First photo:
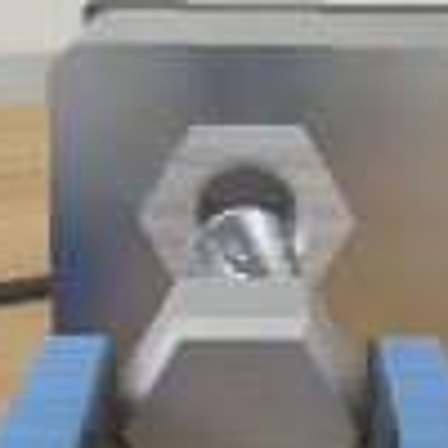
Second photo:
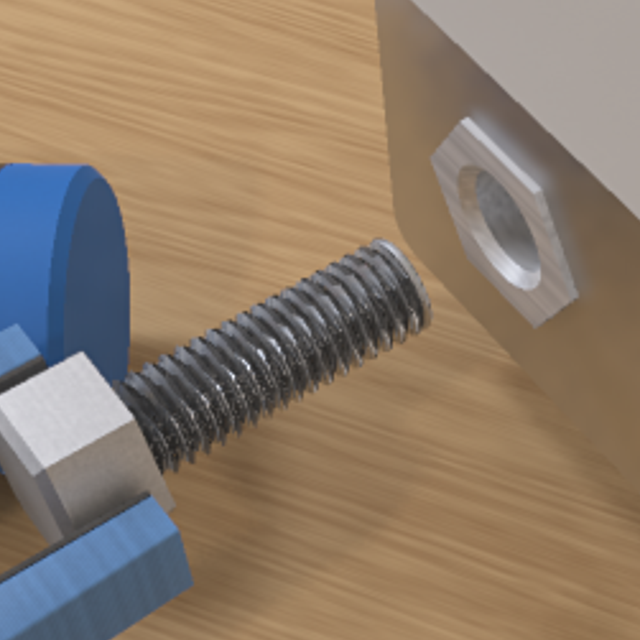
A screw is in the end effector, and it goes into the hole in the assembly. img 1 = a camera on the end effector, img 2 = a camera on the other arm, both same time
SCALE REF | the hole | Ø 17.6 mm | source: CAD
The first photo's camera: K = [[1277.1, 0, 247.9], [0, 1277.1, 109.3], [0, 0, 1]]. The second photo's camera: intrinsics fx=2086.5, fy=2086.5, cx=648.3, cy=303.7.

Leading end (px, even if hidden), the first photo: (245, 255)
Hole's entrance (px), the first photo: (246, 219)
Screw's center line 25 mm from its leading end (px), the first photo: (244, 312)
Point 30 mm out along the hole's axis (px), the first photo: (246, 277)
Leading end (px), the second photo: (404, 282)
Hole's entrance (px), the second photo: (498, 227)
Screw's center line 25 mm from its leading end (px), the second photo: (260, 362)
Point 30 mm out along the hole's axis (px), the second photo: (333, 320)
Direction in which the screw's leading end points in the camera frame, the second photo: [0.78, -0.47, 0.41]
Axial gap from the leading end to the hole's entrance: 17.3 mm
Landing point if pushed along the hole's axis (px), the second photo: (498, 229)
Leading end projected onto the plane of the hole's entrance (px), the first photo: (245, 223)
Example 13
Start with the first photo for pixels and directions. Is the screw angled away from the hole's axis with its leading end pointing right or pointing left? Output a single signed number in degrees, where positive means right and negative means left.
0.3
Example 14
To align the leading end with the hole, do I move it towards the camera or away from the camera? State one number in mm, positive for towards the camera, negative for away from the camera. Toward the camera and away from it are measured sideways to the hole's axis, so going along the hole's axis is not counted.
0.6
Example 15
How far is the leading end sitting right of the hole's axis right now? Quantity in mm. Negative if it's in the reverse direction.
-0.2
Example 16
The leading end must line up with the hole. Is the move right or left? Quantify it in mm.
0.2 mm right
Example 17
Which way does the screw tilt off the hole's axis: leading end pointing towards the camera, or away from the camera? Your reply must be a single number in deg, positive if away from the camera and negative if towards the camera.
-0.1
